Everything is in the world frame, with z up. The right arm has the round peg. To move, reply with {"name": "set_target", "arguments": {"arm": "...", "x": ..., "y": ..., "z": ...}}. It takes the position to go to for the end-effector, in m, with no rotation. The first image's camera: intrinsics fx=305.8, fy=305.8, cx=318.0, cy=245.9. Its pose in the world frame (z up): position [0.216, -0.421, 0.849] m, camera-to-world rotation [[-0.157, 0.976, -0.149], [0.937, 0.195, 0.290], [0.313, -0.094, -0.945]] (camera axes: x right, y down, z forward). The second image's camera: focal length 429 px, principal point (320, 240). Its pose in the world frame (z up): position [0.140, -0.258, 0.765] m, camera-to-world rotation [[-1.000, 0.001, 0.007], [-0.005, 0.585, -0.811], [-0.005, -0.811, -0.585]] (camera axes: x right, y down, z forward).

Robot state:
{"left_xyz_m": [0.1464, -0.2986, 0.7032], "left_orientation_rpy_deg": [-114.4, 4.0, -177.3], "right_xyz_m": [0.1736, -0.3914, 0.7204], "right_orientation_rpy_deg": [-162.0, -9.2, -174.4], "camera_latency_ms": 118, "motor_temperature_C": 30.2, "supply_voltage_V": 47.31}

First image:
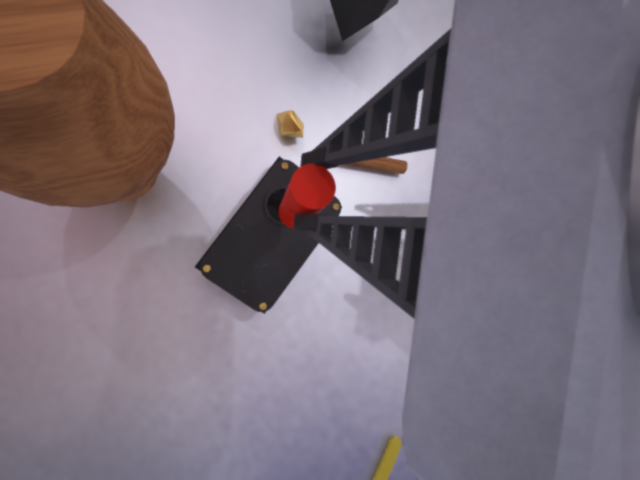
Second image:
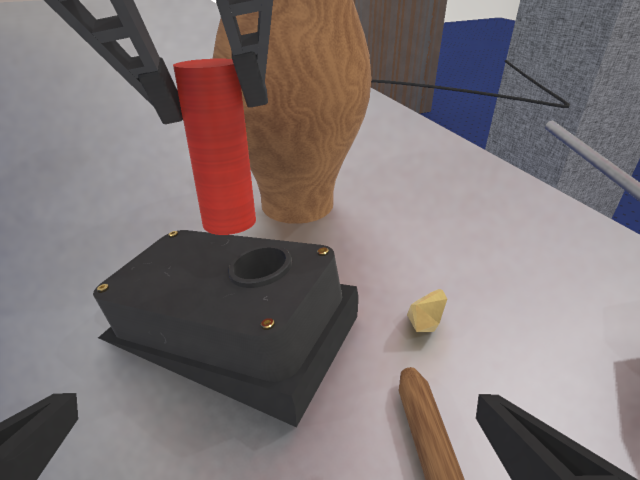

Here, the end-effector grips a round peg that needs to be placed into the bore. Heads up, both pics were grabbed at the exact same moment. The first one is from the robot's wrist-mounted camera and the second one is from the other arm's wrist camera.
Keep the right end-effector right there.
{"name": "set_target", "arguments": {"arm": "right", "x": 0.1736, "y": -0.3914, "z": 0.7204}}

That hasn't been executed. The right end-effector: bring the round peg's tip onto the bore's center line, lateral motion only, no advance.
{"name": "set_target", "arguments": {"arm": "right", "x": 0.1690, "y": -0.3968, "z": 0.7208}}
